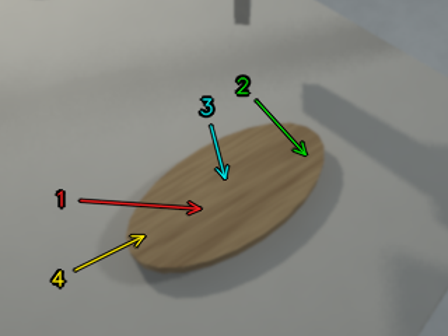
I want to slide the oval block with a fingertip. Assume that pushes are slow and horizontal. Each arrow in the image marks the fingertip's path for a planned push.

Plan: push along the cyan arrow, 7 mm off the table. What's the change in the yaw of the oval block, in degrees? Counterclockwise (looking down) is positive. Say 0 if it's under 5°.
0
